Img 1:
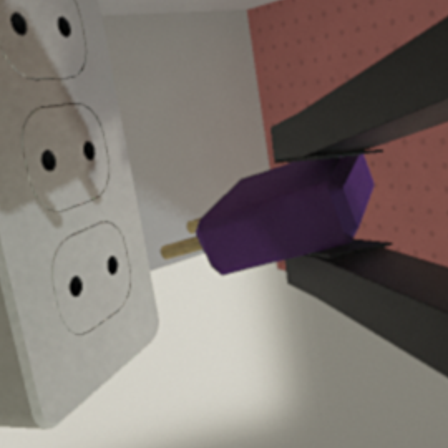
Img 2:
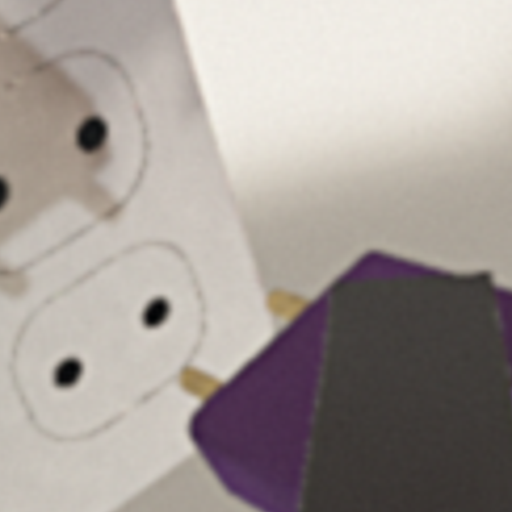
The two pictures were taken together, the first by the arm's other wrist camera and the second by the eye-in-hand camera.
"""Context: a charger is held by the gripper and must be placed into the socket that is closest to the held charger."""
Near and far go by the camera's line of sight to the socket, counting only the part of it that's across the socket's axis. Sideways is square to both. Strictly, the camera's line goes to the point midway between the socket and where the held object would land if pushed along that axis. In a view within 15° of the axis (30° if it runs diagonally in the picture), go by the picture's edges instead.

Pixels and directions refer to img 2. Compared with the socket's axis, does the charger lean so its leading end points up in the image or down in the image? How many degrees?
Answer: 5° down
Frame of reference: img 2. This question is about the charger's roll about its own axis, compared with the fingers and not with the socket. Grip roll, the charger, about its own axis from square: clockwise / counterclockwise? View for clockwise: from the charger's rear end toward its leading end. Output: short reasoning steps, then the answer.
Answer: Across its leading end, its midline runs from [179, 387] to [284, 292]
Square in the fingers, that would run from [171, 371] to [290, 308]
So it's rolled about 16° counterclockwise
=> Counterclockwise
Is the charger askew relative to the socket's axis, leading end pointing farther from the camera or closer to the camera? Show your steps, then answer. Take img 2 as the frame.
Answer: If it were straight, the charger would be seen about 46° from end-on
It's seen about 36° from end-on
Its rear end leans 46 - 36 = 10° closer to the camera, so its leading end points farther from the camera
=> Farther
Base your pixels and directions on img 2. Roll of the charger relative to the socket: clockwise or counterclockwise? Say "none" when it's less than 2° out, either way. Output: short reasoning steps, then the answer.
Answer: Across its leading end, its midline runs from [179, 387] to [284, 292]
Matched to the socket, that would run from [175, 380] to [287, 300]
So it's rolled about 8° counterclockwise
=> Counterclockwise
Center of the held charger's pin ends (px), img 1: [176, 239]
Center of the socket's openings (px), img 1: [95, 275]
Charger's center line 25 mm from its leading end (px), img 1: [247, 219]
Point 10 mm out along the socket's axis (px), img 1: [123, 274]
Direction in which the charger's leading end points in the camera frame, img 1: [-0.90, 0.27, 0.33]
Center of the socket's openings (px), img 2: [112, 342]
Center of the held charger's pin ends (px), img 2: [232, 339]
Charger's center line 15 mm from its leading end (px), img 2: [287, 363]
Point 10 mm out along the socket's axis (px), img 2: [145, 367]
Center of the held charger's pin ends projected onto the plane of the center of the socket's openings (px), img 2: [144, 281]
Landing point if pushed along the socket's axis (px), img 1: [108, 243]
